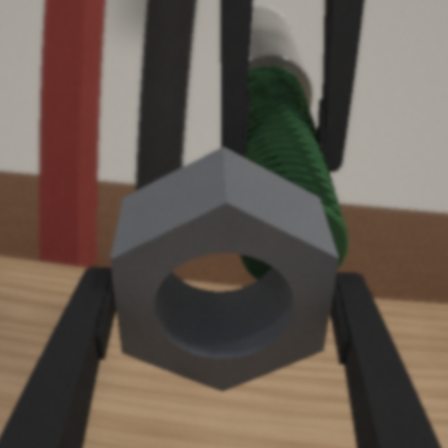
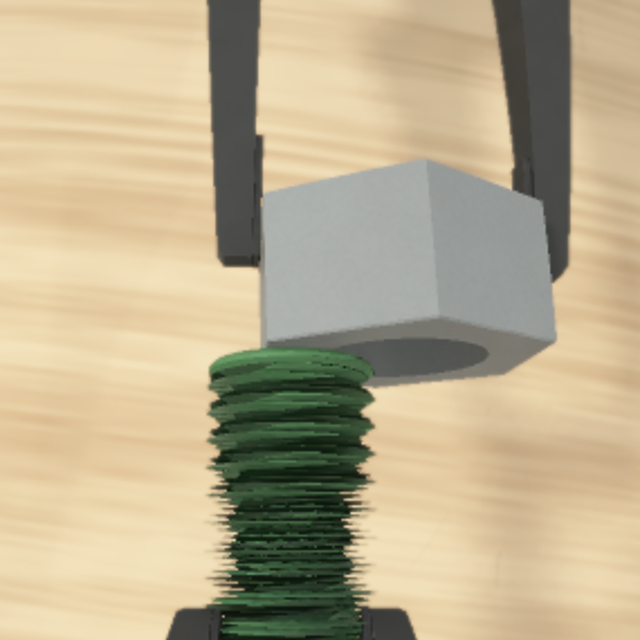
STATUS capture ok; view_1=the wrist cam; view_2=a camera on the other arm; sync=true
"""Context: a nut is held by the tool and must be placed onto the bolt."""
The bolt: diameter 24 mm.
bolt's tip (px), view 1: (294, 249)
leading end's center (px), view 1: (221, 244)
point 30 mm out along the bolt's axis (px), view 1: (310, 351)
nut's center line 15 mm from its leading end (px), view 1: (223, 290)
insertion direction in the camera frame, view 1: [-0.01, -0.49, 0.87]
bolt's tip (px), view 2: (291, 365)
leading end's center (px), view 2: (401, 359)
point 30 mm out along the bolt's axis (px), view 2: (291, 171)
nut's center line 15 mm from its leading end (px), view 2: (394, 259)
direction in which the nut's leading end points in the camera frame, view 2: [0.03, 1.00, -0.05]
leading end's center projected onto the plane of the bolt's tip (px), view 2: (401, 365)
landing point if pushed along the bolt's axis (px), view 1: (221, 241)
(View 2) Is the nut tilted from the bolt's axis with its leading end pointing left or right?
right
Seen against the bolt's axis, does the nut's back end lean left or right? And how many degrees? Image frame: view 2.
2.0° left
